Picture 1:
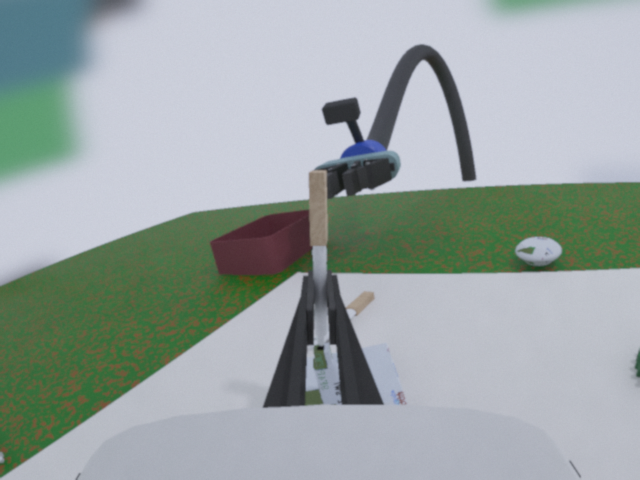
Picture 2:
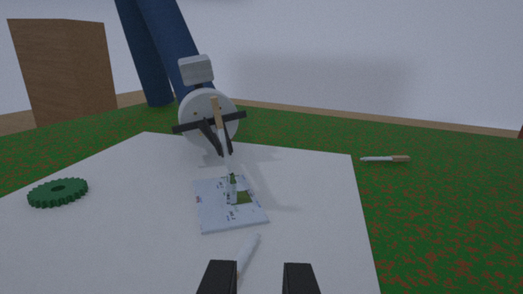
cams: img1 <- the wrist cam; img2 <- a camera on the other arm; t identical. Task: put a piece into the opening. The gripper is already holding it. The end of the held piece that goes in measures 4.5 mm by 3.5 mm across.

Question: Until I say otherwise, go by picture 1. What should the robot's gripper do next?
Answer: Swing the piece's top 10° left and 3° farther from the camera, pivoting on its tip. Roll it 6° counterclockwise, as seen from its top. Shift the piece 0.6 mm left and 1.0 mm closer to the camera. Then push it straight in.
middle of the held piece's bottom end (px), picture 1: x=321, y=344
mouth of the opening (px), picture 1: x=321, y=347
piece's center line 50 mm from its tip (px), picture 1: x=319, y=246
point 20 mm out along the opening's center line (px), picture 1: x=312, y=312
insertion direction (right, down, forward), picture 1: [0.20, 0.95, 0.25]
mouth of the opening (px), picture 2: x=230, y=174
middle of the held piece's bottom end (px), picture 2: x=230, y=173
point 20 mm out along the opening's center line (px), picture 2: x=230, y=156
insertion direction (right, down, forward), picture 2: [-0.03, 0.93, 0.36]
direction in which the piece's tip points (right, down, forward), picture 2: [0.14, 0.91, 0.39]
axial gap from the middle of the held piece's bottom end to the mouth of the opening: 1.4 mm
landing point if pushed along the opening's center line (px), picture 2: x=230, y=174
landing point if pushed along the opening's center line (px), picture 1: x=322, y=346
